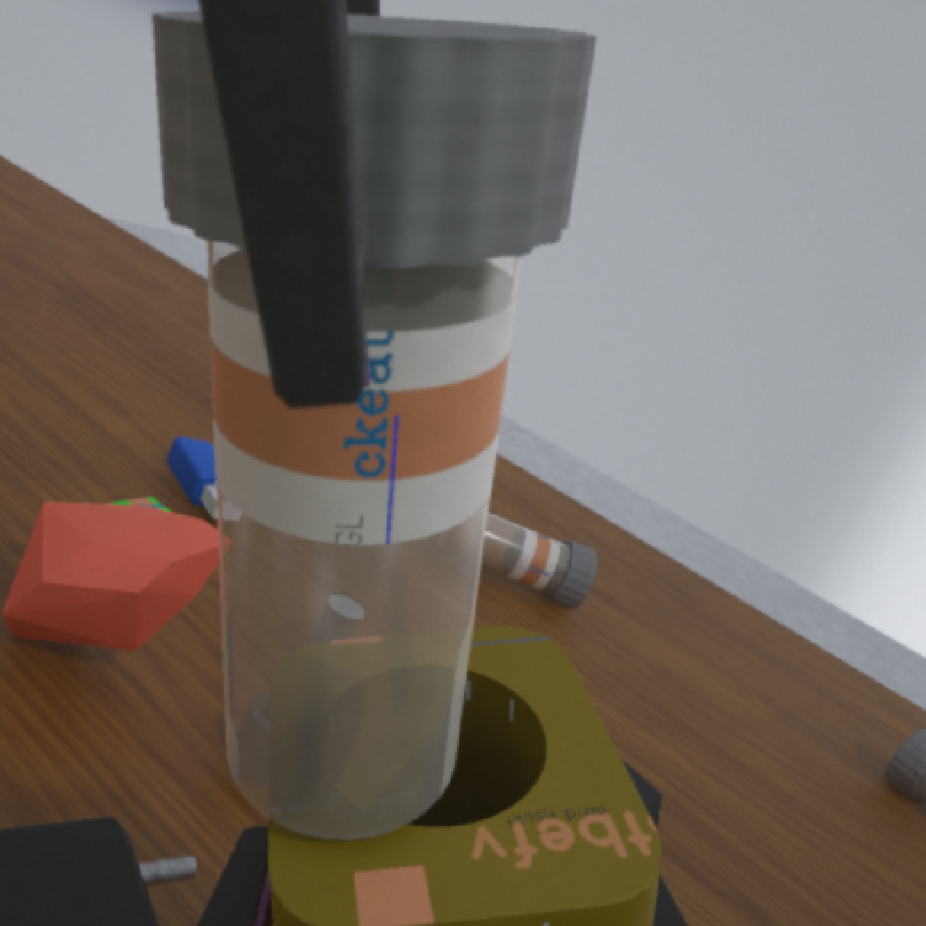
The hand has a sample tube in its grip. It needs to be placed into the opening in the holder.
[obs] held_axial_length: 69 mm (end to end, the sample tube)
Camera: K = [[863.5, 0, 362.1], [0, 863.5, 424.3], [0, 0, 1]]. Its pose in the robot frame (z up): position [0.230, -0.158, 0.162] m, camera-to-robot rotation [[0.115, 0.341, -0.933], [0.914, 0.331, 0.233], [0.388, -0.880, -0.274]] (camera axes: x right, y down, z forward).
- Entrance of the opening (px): (431, 736)
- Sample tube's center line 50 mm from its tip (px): (362, 285)

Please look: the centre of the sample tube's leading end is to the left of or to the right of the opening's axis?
Left

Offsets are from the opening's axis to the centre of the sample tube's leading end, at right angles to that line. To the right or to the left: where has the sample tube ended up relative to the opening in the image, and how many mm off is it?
To the left, 10 mm
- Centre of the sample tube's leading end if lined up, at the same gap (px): (430, 725)

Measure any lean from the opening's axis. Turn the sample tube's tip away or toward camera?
toward

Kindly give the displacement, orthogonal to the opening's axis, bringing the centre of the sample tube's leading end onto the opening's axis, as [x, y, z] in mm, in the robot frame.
[-1.5, 8.9, 4.2]

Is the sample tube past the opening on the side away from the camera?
No
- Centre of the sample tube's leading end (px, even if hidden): (341, 745)
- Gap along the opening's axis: 1 mm
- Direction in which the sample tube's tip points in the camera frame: [-0.04, 0.89, 0.46]

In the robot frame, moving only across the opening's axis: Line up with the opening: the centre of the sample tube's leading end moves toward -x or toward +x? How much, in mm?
-x, 2 mm

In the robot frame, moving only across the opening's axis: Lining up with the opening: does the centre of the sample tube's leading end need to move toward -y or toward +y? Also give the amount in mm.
+y, 9 mm
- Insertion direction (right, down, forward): [0.04, 0.93, 0.37]

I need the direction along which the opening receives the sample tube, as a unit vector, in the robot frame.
[-0.02, 0.43, -0.90]
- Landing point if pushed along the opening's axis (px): (341, 756)

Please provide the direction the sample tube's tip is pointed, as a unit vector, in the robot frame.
[-0.13, 0.36, -0.92]
